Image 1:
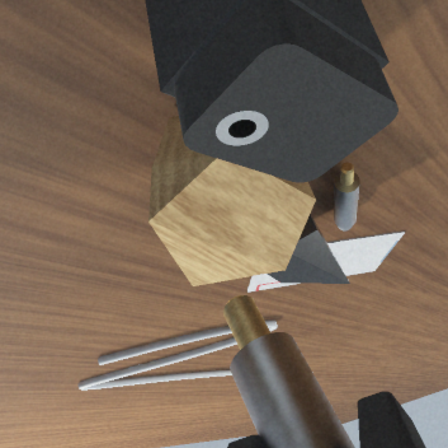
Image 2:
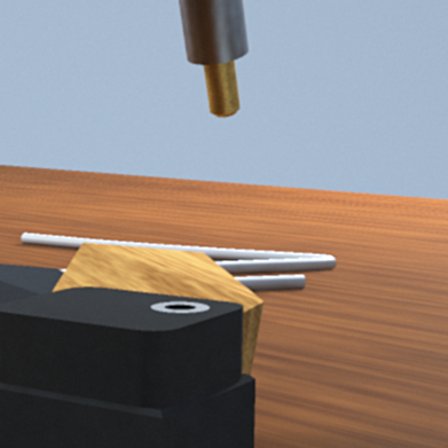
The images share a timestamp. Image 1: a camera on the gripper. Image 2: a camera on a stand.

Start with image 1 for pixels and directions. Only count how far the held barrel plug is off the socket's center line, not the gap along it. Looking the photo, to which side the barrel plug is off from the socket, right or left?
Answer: Left

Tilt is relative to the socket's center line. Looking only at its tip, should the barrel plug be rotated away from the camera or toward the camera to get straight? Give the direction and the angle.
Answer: Toward the camera, 16.3°

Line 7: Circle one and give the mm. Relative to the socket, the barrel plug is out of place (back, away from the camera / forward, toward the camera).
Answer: Back, away from the camera, 0.9 mm

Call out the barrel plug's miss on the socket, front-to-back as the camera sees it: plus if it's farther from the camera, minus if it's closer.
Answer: +0.9 mm

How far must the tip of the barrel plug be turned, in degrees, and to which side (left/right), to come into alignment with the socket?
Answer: 12.9 degrees, right

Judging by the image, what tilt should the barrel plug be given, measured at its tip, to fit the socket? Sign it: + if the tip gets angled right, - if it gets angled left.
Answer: 12.9°
